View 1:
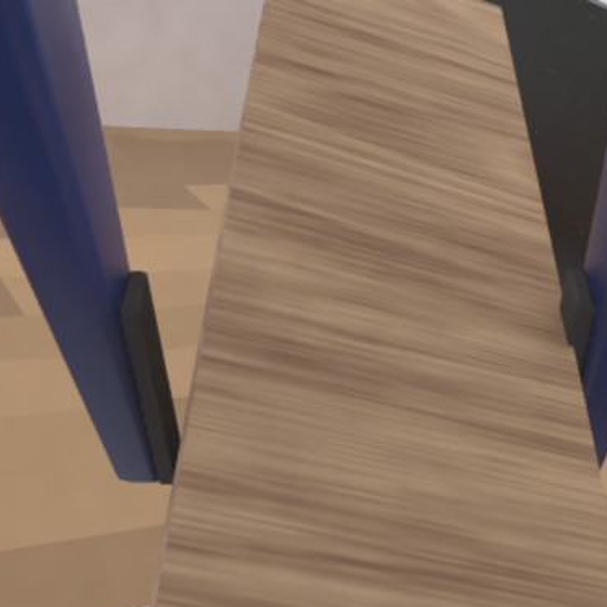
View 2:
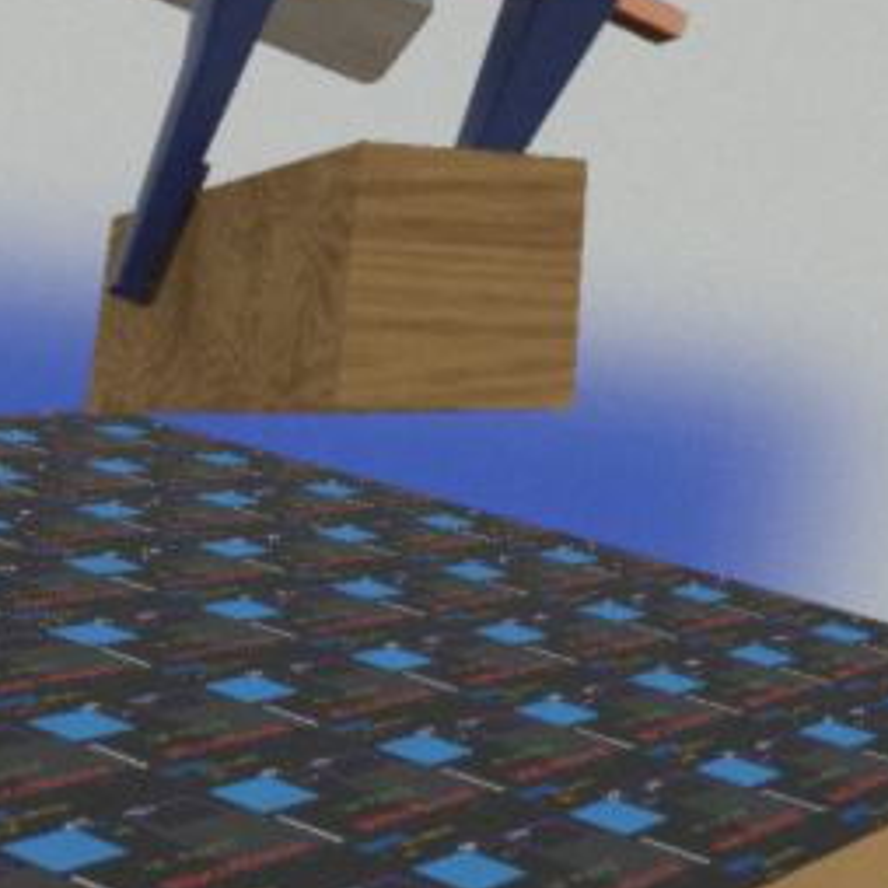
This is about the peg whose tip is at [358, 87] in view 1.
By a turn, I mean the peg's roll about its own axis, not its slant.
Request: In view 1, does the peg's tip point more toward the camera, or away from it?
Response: away

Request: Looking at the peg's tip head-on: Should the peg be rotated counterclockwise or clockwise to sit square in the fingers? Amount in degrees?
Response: clockwise, 17°

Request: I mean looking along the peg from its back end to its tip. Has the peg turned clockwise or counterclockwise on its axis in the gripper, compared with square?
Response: clockwise

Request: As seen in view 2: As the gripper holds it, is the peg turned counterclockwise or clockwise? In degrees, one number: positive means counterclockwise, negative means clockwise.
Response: 17

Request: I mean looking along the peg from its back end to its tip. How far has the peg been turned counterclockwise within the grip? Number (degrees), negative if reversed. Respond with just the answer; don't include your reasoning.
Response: -17
